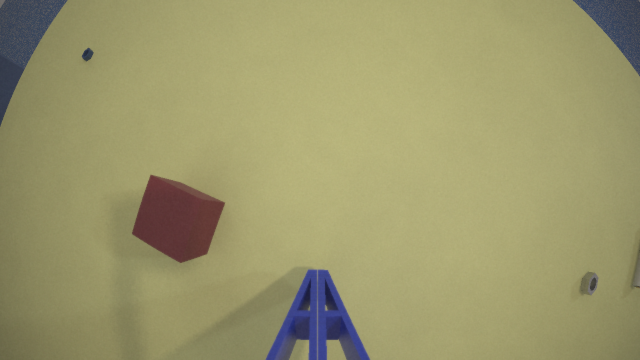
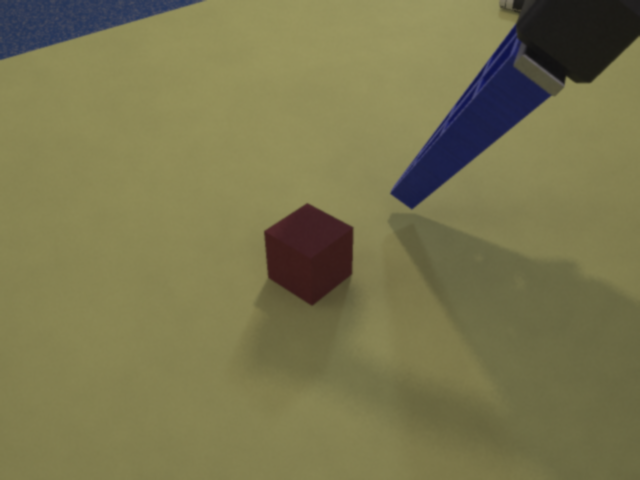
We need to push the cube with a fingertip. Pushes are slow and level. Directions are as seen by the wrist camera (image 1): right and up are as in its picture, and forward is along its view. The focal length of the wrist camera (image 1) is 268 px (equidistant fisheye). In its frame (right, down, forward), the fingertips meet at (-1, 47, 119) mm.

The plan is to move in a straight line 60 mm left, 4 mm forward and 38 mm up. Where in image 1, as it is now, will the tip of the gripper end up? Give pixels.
(197, 198)

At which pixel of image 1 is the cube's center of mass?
(179, 217)

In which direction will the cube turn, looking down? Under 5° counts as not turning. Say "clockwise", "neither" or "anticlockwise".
anticlockwise

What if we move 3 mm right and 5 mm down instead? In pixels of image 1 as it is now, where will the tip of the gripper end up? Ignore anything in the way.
(324, 291)
